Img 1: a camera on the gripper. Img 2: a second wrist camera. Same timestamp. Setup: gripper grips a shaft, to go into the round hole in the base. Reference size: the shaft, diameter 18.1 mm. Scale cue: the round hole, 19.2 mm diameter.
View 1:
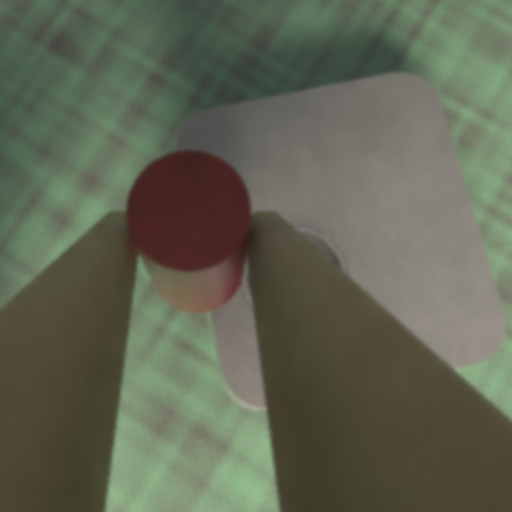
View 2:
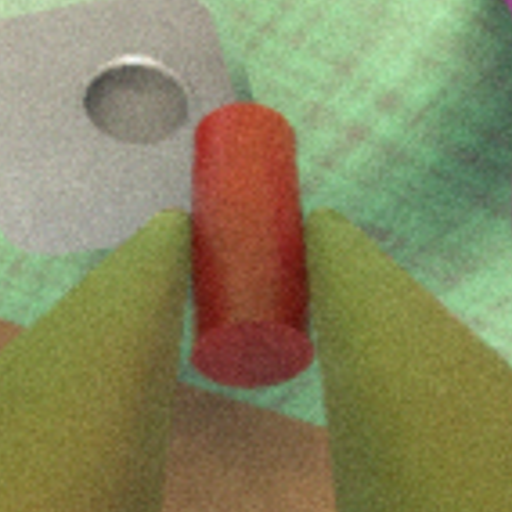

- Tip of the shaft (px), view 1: (196, 265)
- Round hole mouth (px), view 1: (295, 277)
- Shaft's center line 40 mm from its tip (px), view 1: (189, 217)
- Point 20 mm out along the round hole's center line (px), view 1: (307, 259)
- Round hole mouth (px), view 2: (135, 105)
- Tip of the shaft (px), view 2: (244, 140)
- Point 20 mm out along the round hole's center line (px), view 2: (126, 186)
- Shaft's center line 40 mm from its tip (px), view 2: (251, 330)
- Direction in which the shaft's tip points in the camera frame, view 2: [-0.03, -0.71, 0.70]
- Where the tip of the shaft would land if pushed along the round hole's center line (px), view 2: (244, 109)
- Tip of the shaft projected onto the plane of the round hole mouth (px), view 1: (196, 272)

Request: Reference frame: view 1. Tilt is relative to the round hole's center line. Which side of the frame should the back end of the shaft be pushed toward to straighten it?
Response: Right

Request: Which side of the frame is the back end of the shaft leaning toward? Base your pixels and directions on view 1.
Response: Left

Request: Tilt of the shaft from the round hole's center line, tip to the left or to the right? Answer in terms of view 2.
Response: Left
